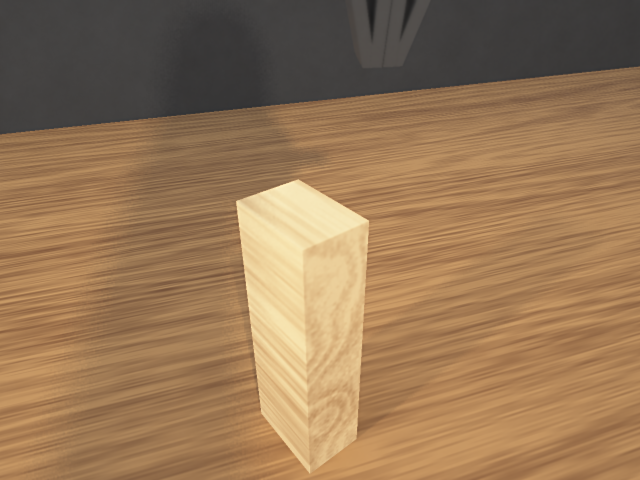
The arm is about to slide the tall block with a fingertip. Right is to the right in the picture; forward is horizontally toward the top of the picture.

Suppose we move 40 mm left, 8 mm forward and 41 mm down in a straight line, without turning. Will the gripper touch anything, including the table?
No
